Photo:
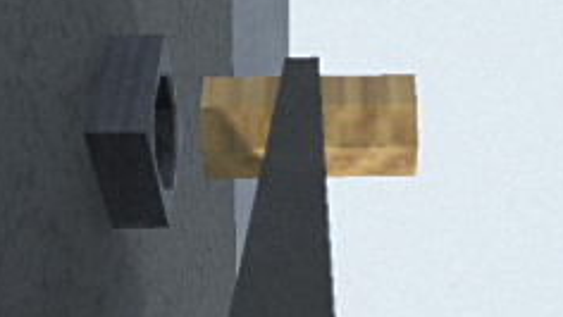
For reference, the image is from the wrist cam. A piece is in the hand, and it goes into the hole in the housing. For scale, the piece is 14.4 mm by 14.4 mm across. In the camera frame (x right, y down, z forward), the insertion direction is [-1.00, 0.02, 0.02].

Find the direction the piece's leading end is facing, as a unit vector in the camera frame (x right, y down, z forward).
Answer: [-1.00, 0.02, 0.02]
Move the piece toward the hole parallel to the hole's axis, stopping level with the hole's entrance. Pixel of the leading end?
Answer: (167, 129)
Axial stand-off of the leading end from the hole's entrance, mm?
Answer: 6 mm
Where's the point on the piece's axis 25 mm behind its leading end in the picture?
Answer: (381, 125)
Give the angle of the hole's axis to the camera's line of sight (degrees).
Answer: 79.1 degrees
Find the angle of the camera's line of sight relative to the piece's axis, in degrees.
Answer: 81.6 degrees
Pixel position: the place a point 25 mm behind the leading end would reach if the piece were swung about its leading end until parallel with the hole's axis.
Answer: (381, 125)
